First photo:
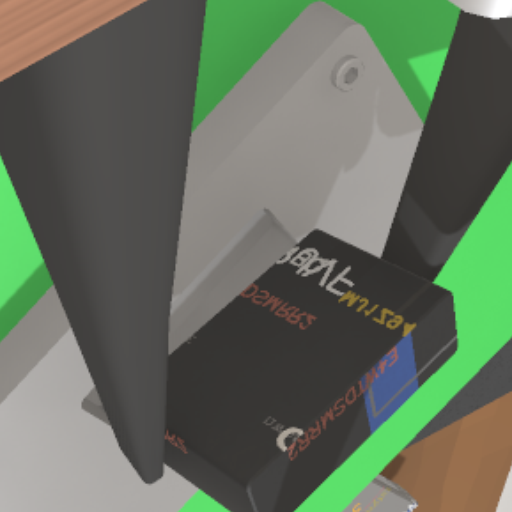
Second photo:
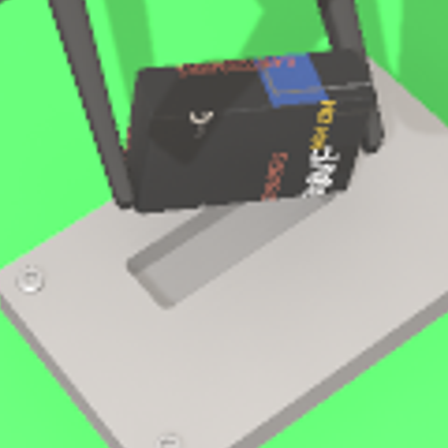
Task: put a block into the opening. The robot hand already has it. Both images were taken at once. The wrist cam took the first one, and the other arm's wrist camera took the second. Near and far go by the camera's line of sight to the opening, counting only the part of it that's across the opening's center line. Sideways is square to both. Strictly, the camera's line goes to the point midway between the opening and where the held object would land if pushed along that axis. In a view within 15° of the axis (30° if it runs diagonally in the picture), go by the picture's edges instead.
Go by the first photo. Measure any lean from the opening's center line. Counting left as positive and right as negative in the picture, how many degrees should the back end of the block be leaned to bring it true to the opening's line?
11°
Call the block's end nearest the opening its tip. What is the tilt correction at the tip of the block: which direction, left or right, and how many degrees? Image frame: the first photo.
Right, 11°
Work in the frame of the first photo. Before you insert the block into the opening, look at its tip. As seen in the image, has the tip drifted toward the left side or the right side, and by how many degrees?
The left side, 11 degrees
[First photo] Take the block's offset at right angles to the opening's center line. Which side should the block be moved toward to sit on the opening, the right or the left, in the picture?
left
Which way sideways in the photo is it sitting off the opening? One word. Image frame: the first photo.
right
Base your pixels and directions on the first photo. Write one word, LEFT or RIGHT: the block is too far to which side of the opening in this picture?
RIGHT
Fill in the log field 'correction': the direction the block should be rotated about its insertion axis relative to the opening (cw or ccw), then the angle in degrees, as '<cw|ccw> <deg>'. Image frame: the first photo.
ccw 23
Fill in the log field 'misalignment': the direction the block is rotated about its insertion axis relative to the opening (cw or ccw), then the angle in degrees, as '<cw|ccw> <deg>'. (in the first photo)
cw 23
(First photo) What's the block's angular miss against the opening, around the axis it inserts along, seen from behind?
23 degrees clockwise
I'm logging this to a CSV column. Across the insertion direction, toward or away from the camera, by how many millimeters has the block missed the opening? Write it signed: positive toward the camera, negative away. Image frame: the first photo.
3
